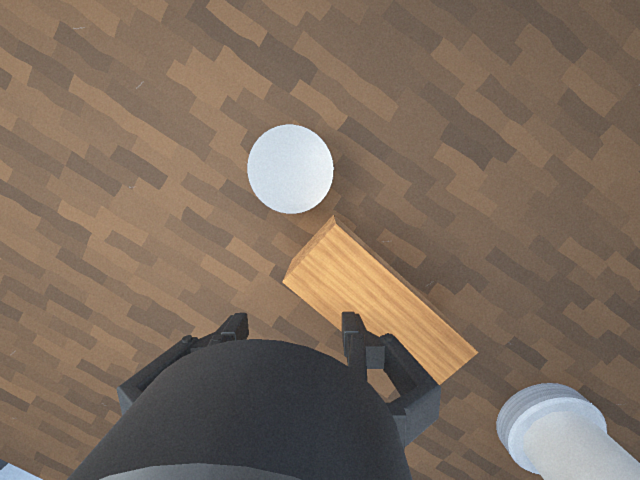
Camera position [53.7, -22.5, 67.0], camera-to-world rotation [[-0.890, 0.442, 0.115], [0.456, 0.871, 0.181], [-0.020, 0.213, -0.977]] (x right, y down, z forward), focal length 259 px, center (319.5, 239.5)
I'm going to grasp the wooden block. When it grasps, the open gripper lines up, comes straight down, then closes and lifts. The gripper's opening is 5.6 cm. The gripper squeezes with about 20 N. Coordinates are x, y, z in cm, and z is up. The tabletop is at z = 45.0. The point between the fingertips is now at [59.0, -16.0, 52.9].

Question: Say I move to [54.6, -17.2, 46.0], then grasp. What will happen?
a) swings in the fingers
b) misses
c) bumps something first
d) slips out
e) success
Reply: c

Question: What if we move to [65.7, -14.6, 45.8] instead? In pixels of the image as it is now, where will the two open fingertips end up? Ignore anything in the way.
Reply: [216, 325] and [277, 324]

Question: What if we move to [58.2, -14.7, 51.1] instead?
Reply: [275, 320] and [358, 319]

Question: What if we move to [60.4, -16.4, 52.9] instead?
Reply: [225, 328] and [317, 327]

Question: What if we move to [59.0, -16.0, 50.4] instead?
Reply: [258, 304] and [339, 303]
